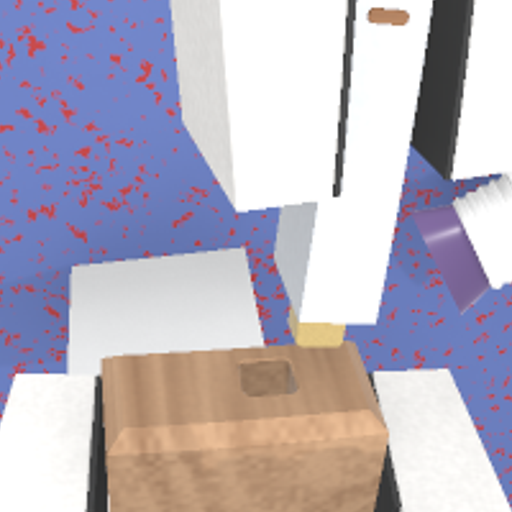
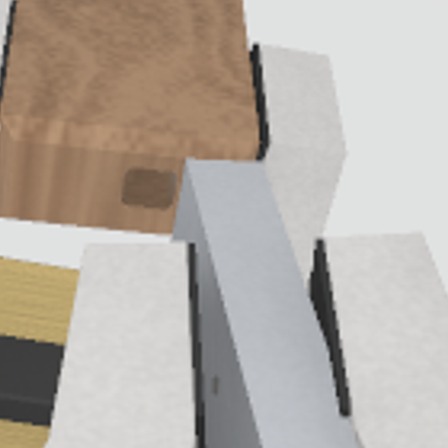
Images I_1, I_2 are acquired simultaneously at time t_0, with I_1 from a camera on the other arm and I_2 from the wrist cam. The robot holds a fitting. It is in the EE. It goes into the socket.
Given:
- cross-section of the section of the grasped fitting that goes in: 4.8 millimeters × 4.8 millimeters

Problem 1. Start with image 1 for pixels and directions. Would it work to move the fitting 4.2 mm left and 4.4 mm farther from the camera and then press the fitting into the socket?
No. That move goes the wrong way. Tilt the fitting's back end 4 degrees left and 8 degrees closer to the camera, pivoting on its tip. Move the fitting 4.2 mm left and 4.4 mm closer to the camera. Then guide it straight in.
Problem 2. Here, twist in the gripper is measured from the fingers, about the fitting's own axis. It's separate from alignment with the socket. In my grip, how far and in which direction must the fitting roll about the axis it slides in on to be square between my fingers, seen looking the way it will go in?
9° counterclockwise
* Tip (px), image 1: (314, 334)
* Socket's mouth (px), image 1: (267, 376)
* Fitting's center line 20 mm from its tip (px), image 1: (345, 144)
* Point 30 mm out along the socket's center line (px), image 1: (285, 92)
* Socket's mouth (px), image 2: (149, 190)
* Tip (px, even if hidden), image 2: (205, 185)
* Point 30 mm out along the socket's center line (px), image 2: (152, 420)
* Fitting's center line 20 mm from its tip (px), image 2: (241, 315)
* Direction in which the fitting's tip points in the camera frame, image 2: [-0.16, -0.38, 0.91]
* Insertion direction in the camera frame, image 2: [-0.04, -0.47, 0.88]
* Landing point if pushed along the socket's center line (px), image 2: (204, 171)
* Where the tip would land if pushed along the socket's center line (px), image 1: (312, 351)
